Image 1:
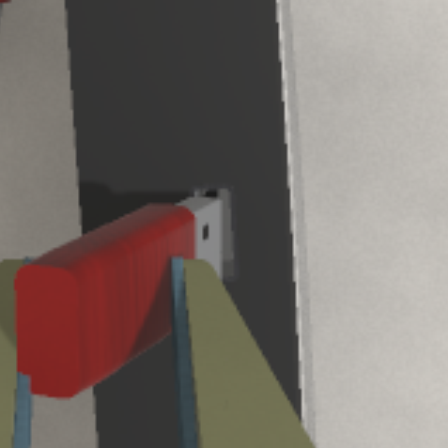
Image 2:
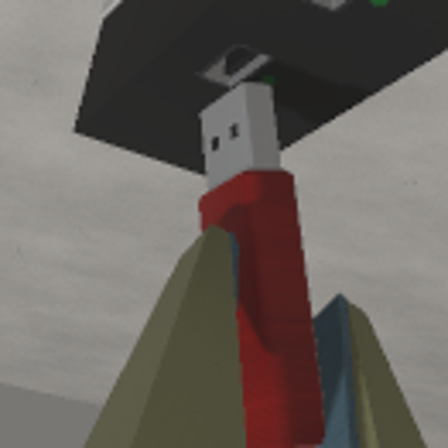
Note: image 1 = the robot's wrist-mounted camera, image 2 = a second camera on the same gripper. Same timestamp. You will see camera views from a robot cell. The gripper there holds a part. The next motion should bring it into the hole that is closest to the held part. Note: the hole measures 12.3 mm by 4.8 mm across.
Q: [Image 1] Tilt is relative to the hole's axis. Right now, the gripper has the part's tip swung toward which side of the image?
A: Right
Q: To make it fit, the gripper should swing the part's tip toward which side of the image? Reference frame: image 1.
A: Left
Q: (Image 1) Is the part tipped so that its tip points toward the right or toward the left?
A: Its tip points toward the right.
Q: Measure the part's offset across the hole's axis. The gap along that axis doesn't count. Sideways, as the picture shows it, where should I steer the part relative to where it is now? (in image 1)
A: Further right
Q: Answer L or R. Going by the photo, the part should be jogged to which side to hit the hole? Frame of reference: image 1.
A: R
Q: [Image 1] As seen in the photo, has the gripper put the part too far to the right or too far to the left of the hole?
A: It has put it too far to the left.
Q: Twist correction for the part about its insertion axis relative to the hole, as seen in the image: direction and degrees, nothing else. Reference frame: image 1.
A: counterclockwise 4°
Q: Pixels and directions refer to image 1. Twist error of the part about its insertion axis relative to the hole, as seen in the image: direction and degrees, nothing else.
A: clockwise 4°
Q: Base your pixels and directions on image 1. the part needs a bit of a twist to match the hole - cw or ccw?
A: ccw
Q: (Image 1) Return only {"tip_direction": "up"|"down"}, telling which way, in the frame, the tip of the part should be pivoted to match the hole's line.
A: {"tip_direction": "down"}
